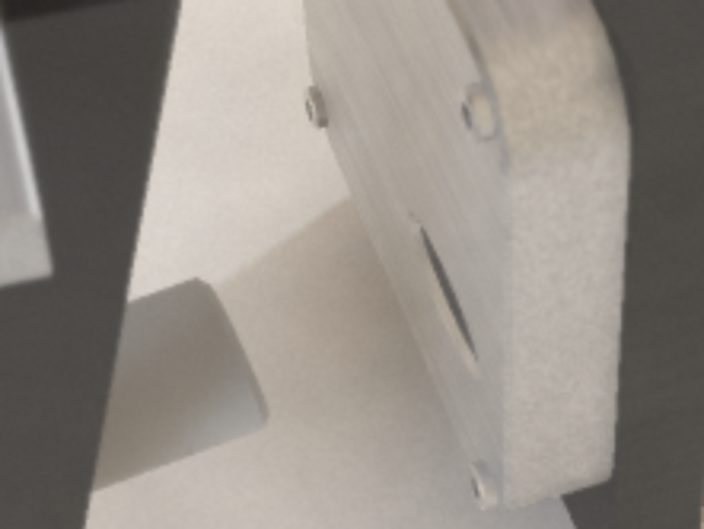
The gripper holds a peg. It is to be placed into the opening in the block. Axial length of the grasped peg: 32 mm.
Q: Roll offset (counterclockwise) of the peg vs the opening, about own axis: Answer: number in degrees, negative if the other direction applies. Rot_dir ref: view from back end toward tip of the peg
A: -1
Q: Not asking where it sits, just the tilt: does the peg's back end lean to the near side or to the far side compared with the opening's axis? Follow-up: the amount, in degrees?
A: near side, 1°
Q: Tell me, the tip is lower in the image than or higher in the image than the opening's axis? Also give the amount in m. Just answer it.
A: 0.000 m
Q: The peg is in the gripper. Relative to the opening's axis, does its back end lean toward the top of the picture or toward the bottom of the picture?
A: down
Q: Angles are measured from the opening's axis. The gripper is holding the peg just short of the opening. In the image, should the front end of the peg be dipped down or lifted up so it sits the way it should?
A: down
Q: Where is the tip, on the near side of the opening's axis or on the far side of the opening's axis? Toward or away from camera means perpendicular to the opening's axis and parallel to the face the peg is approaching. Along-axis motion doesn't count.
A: near side
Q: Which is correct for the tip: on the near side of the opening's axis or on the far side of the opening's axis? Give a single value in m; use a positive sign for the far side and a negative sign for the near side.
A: -0.007
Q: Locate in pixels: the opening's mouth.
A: [442, 293]
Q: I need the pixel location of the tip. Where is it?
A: [238, 347]
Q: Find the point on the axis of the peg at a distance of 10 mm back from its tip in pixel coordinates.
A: [148, 380]
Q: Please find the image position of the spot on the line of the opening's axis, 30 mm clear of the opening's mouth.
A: [176, 370]
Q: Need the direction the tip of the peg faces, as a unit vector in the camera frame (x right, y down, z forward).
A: [0.93, -0.33, 0.18]
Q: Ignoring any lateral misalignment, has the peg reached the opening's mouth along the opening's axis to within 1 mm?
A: no
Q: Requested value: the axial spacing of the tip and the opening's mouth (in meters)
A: 0.024 m
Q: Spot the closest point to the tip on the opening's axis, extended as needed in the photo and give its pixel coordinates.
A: [233, 353]
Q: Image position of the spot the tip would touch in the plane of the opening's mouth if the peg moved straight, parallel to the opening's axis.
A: [453, 286]
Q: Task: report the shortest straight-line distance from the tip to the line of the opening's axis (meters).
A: 0.007 m
